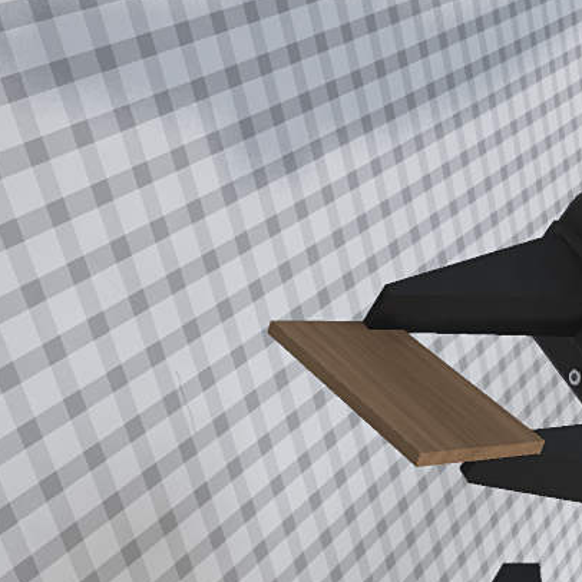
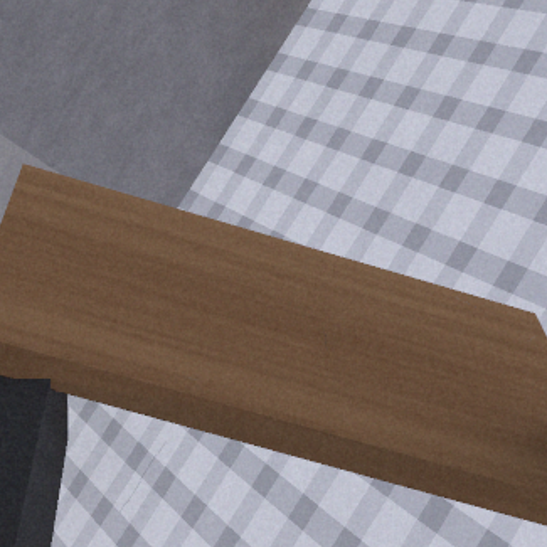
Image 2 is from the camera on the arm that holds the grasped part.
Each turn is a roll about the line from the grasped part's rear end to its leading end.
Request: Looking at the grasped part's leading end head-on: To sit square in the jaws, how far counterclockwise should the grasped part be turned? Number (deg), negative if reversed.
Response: -17

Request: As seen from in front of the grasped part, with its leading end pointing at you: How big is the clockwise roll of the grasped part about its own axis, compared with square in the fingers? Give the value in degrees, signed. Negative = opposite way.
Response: -17

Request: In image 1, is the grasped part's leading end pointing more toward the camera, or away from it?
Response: Toward
